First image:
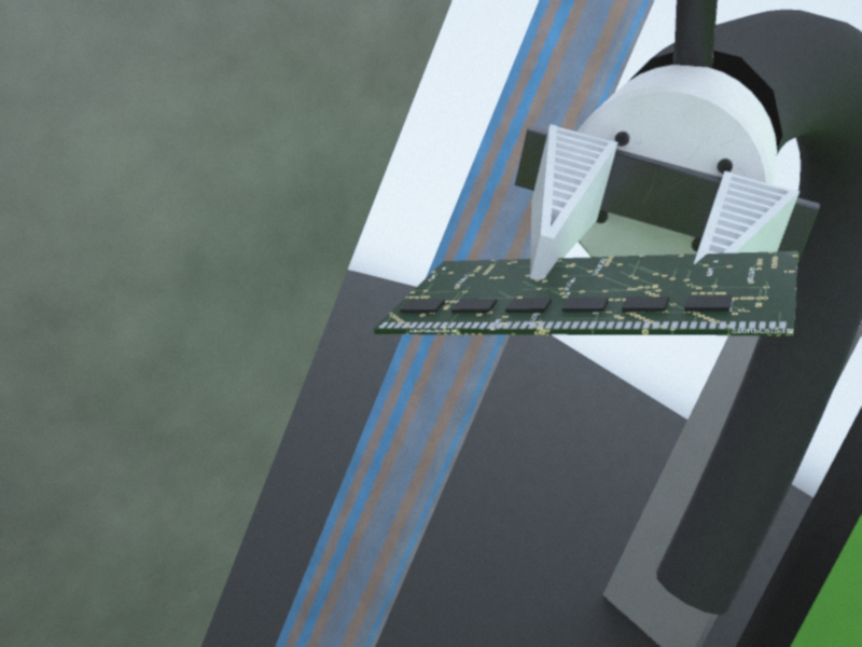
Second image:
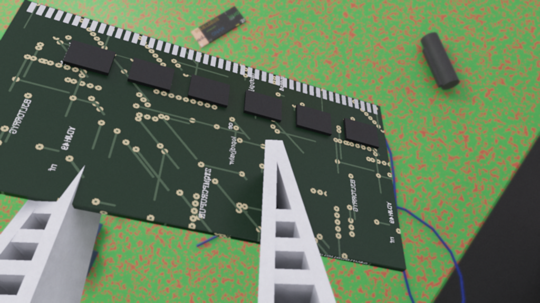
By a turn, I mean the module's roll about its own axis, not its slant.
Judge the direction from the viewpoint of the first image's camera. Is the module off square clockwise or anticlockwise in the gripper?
anticlockwise

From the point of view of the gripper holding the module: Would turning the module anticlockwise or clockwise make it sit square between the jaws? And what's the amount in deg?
20° anticlockwise
